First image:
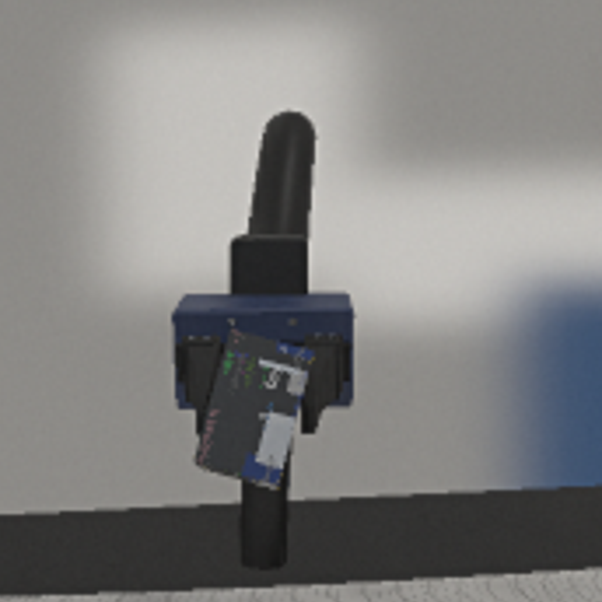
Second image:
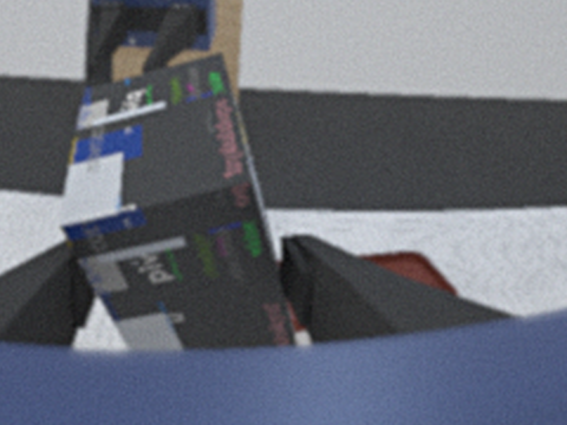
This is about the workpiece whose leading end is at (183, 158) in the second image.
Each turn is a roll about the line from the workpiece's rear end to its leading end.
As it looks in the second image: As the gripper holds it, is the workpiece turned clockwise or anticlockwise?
anticlockwise

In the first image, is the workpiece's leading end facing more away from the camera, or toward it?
toward

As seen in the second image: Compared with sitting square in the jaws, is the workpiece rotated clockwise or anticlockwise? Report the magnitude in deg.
15 degrees anticlockwise

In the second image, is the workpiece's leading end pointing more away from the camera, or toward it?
away
